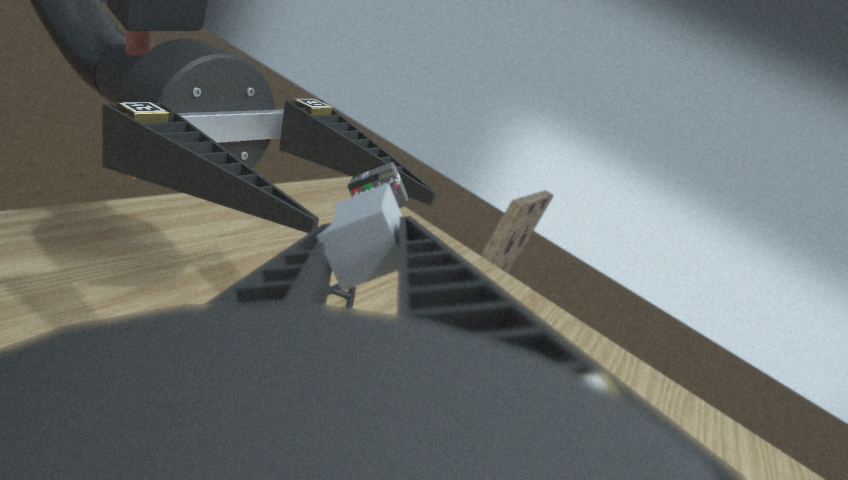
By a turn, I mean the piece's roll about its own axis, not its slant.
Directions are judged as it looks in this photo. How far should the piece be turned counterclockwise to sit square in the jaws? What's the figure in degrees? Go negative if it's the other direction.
-16.1
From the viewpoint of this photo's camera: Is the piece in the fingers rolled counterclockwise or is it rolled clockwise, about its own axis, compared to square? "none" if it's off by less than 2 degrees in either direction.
Counterclockwise
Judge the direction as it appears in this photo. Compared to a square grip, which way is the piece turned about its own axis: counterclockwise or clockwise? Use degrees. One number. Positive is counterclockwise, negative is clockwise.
+16.1
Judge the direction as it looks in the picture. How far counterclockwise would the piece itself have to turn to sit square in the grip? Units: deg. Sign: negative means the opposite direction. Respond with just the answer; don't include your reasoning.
-16.1
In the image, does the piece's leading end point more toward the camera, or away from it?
Away
